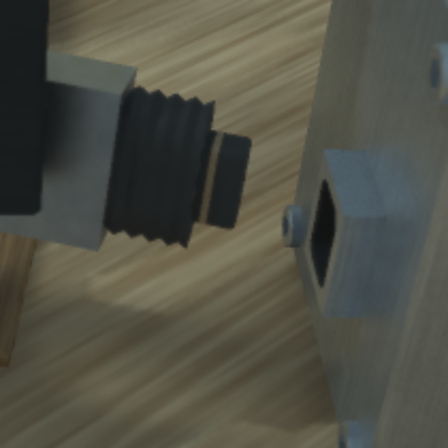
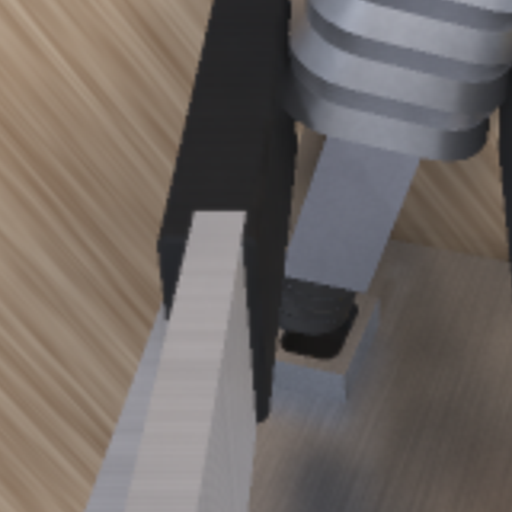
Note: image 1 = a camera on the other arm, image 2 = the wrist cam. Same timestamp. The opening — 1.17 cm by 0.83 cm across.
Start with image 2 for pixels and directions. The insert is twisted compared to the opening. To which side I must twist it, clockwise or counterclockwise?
Clockwise
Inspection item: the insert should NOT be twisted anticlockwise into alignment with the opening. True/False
True
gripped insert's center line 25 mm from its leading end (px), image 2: (346, 174)
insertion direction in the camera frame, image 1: [0.99, 0.00, 0.16]
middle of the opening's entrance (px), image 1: (323, 233)
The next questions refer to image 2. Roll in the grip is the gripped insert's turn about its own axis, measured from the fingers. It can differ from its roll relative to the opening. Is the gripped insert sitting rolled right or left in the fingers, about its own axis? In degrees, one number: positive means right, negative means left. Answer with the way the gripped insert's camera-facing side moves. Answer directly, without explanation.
-1
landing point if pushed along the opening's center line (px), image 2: (301, 363)
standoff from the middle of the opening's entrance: 11 mm
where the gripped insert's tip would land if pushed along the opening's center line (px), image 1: (333, 184)
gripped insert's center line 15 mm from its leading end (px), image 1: (121, 159)
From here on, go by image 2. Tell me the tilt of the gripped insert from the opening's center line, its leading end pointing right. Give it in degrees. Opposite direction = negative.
-16
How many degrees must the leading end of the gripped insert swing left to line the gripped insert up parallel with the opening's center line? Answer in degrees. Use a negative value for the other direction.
-16
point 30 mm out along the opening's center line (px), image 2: (313, 159)
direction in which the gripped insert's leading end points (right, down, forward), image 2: [-0.28, 0.77, 0.57]
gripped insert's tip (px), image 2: (298, 304)
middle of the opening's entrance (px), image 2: (319, 326)
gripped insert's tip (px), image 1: (243, 184)
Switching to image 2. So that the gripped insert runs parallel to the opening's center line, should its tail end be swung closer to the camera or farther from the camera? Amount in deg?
7° farther
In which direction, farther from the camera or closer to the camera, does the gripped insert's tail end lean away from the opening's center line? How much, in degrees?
7° closer
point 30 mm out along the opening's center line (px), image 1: (82, 233)
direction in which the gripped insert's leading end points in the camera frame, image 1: [0.98, 0.20, -0.06]
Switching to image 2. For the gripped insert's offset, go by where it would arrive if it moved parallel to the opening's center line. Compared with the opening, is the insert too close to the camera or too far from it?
Too close
